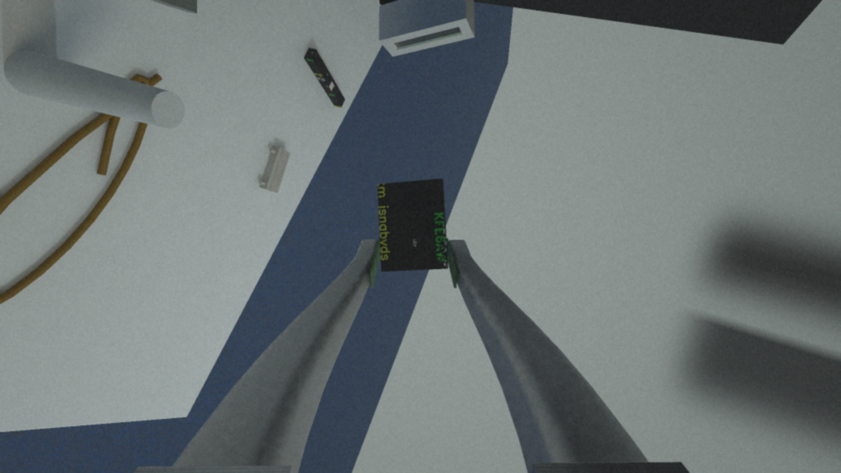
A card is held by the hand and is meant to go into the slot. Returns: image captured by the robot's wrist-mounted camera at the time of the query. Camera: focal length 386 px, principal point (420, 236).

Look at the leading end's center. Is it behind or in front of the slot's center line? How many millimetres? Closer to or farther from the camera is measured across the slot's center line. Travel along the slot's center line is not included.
Behind, 2 mm
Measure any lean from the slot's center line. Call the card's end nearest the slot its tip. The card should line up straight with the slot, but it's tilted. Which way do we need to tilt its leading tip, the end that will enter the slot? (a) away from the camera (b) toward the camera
a
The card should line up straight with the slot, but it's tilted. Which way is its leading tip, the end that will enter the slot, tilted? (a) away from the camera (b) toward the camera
b
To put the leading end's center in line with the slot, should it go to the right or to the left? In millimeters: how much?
Right, 6 mm
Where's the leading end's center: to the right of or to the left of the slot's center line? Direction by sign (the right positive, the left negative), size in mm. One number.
-6
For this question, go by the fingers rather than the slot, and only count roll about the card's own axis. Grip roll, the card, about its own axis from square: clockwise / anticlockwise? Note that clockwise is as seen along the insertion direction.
Anticlockwise
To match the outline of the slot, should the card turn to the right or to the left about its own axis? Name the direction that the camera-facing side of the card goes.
Left
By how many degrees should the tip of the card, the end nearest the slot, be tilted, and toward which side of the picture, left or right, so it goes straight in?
3° to the right
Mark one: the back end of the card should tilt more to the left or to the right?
left
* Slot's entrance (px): (426, 39)
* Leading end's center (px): (410, 181)
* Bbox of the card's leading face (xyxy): [377, 178, 443, 184]
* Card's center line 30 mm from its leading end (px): (414, 264)
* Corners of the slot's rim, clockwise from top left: (393, 44), (458, 28), (461, 33), (397, 49)
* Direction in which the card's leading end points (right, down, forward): [-0.05, -1.00, 0.06]
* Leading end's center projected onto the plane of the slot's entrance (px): (410, 42)
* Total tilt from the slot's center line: 4°
